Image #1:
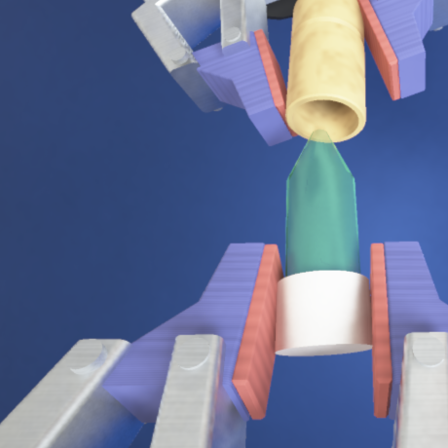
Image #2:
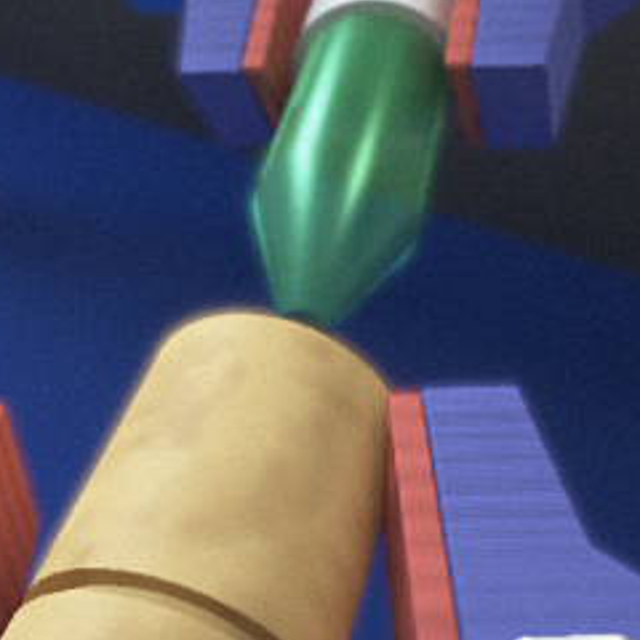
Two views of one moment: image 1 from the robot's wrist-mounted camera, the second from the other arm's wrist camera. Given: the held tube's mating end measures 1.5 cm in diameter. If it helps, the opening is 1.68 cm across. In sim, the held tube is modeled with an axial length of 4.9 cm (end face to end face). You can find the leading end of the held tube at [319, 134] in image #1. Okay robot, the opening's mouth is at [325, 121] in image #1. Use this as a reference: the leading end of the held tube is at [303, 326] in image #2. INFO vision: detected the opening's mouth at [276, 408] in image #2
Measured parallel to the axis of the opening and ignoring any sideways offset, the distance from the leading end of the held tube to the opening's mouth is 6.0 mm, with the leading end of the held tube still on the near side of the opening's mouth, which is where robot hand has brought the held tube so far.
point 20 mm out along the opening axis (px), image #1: [323, 193]
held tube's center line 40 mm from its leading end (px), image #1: [324, 301]
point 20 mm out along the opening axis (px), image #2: [339, 252]
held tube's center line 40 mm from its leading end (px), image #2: [381, 61]
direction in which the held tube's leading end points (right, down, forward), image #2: [-0.23, 0.69, -0.69]
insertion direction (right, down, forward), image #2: [-0.29, 0.64, -0.71]
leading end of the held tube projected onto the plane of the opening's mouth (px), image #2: [281, 379]
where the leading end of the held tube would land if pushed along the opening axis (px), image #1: [320, 113]
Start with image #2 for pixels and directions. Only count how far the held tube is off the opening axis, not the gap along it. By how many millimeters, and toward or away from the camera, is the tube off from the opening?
3.4 mm toward the camera.
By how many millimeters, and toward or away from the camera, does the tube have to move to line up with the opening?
3.4 mm away from the camera.
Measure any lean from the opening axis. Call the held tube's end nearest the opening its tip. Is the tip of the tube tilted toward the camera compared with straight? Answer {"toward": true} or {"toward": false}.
{"toward": false}
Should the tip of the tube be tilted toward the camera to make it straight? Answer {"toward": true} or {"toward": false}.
{"toward": true}
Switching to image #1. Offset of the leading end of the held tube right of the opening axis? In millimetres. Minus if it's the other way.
-1.4
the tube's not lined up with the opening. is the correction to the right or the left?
to the right
